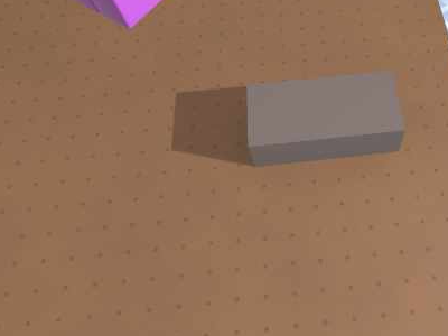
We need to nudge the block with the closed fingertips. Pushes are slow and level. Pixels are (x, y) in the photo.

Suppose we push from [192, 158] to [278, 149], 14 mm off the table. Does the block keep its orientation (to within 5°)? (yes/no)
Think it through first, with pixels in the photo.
In the photo, it goes mostly right.
The center of mass is at [324, 118].
The push's line passes below the center of mass.
Pushing right, below the center of mass, turns it counterclockwise.
Answer: no
